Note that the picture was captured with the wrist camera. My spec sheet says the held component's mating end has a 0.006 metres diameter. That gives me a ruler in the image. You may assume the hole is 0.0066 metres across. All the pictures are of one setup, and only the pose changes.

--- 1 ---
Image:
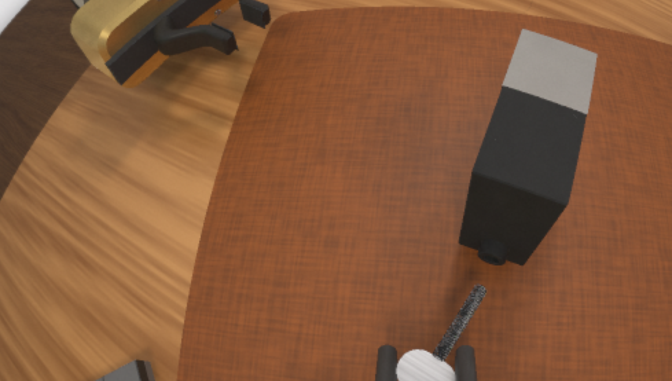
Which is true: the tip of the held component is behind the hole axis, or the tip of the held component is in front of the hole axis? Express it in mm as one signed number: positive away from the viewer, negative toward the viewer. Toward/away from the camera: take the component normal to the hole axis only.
-1.4

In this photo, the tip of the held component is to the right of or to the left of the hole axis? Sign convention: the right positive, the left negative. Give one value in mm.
0.1

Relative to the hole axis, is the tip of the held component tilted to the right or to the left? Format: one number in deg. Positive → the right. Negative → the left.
12

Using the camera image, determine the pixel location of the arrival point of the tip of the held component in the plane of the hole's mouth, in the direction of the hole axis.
(491, 258)

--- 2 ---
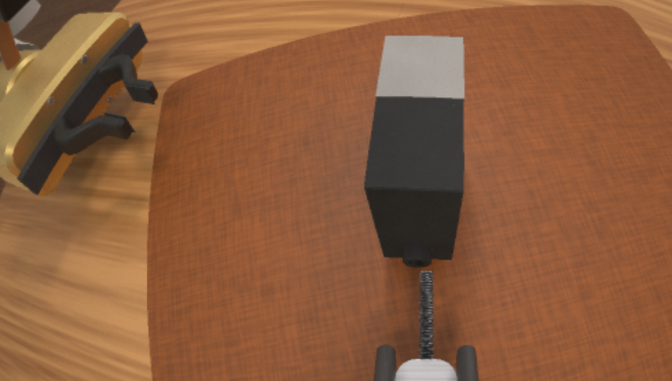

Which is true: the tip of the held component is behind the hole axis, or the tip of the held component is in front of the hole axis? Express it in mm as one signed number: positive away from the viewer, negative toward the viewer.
-9.4

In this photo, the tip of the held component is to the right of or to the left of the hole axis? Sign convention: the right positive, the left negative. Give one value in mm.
4.2

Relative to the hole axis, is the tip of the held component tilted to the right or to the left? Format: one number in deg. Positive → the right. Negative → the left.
-2

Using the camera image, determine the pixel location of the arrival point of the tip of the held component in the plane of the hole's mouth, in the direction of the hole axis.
(427, 256)

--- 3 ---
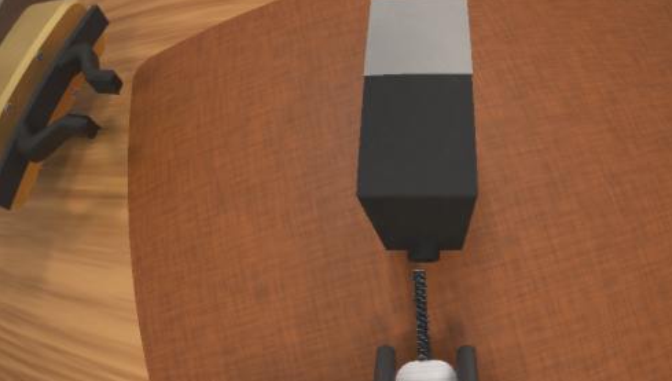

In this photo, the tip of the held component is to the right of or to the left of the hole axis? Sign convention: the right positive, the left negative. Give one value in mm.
-1.7

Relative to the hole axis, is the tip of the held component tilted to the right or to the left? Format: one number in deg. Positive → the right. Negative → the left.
-4

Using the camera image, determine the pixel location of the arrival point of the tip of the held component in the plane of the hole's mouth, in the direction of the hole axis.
(418, 261)

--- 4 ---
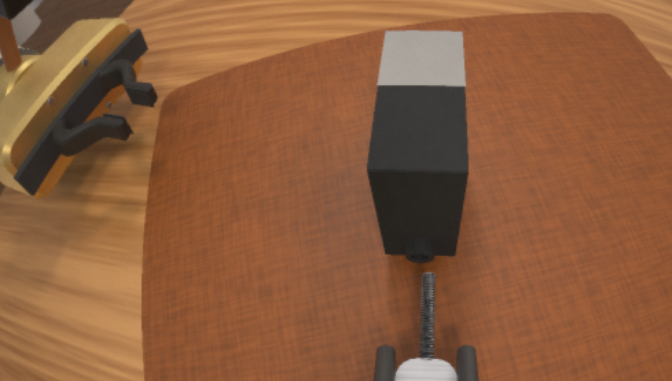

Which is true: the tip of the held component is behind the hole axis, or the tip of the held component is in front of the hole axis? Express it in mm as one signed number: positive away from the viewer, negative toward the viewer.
-1.5

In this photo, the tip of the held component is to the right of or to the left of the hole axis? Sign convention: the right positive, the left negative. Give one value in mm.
4.0

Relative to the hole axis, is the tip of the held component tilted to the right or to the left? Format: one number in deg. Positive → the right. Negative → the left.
0

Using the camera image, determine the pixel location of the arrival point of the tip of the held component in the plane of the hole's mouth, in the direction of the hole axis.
(429, 256)

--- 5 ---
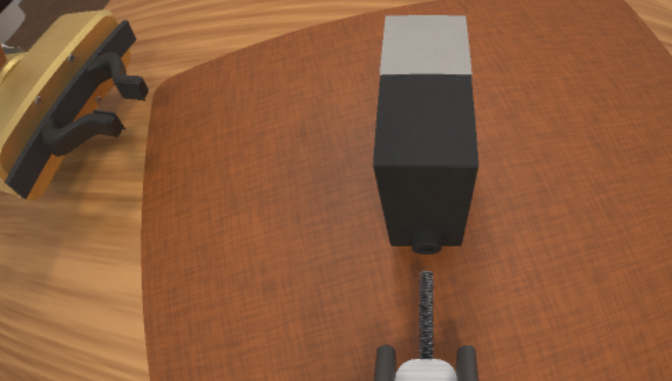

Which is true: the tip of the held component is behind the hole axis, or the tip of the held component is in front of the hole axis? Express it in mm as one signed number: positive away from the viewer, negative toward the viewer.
0.0

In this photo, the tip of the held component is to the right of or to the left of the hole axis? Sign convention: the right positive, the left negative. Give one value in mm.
0.0

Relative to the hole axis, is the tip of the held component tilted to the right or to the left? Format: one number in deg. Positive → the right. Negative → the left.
0

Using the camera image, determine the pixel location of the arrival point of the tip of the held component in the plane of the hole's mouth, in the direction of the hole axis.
(426, 249)

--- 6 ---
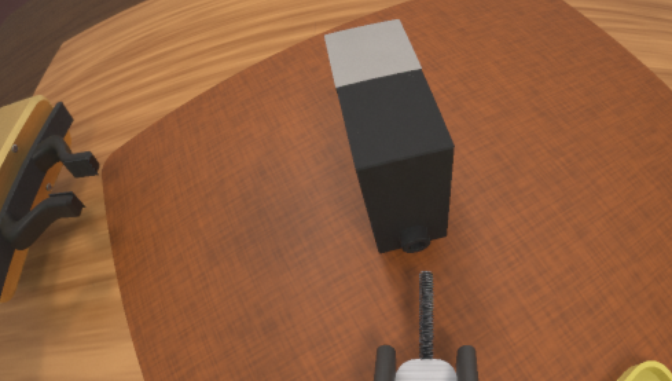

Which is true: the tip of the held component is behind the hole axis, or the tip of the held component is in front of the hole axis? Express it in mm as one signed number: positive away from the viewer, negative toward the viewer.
-1.0

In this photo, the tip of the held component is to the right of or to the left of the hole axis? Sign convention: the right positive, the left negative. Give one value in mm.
0.6

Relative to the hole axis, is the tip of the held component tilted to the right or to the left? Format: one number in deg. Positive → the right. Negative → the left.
16

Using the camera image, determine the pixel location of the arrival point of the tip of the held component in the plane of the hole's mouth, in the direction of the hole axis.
(418, 245)

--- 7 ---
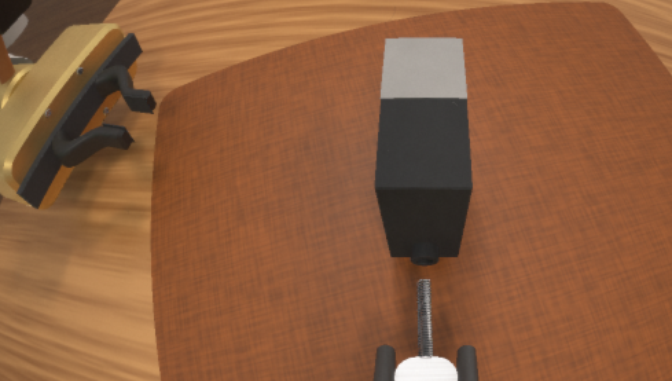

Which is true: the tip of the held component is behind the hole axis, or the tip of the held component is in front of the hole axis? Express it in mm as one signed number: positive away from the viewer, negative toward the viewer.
-2.3

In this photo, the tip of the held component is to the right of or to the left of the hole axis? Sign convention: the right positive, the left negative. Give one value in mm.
-0.3

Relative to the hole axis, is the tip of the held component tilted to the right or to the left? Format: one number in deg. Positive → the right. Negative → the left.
-1

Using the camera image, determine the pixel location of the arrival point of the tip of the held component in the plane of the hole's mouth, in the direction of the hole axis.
(424, 259)

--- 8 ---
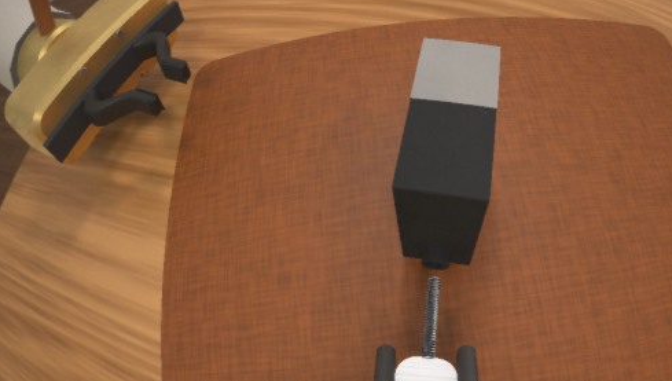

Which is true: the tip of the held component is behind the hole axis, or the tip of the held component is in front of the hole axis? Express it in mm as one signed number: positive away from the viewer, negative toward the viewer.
-4.5

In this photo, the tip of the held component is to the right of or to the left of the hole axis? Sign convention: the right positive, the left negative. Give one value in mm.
0.6

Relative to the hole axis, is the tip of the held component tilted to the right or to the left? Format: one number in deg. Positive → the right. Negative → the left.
-3

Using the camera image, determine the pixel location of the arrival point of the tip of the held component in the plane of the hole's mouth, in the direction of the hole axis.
(437, 262)
